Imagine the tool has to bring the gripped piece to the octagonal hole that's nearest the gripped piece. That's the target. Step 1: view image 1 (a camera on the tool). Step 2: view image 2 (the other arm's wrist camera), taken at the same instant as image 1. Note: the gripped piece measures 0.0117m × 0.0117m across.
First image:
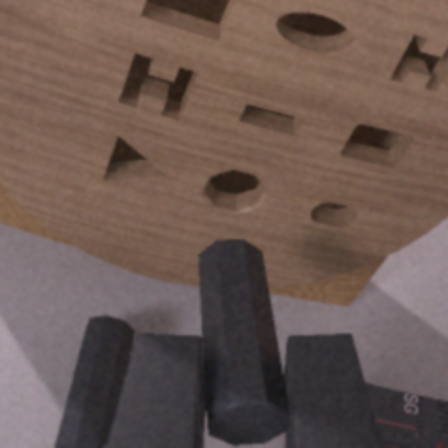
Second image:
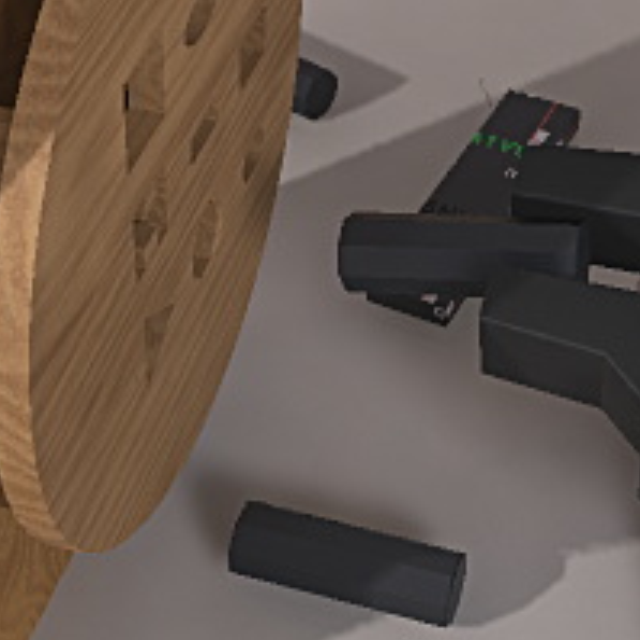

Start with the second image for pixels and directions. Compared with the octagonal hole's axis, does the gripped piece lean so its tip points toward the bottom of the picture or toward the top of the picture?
down
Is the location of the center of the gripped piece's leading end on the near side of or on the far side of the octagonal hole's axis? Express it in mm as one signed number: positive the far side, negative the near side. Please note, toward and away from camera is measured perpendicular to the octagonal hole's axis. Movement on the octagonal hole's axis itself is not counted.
-5.5
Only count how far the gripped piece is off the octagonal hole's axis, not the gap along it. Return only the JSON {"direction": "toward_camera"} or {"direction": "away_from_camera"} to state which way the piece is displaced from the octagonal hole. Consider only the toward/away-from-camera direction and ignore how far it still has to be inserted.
{"direction": "toward_camera"}
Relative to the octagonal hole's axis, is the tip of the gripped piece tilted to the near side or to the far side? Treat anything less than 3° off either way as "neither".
far side
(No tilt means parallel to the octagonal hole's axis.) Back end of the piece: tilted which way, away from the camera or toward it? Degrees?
Toward the camera, 5°
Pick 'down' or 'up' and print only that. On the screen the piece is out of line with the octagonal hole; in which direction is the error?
up
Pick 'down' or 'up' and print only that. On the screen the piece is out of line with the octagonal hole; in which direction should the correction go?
down
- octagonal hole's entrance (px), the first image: [234, 192]
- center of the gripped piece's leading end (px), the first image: [230, 261]
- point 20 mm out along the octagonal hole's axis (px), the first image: [234, 262]
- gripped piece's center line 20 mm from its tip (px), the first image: [238, 339]
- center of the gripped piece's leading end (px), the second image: [348, 251]
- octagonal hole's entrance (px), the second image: [207, 240]
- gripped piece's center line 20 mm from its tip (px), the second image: [470, 255]
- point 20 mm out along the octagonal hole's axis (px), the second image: [325, 262]
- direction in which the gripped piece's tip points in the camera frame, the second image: [-0.98, 0.00, 0.21]
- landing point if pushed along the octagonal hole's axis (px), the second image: [201, 224]
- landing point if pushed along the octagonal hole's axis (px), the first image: [231, 173]
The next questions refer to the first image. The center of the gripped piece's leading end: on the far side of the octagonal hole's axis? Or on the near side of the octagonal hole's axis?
near side
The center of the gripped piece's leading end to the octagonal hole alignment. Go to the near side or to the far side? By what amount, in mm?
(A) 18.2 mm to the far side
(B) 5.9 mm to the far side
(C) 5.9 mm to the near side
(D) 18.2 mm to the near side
B
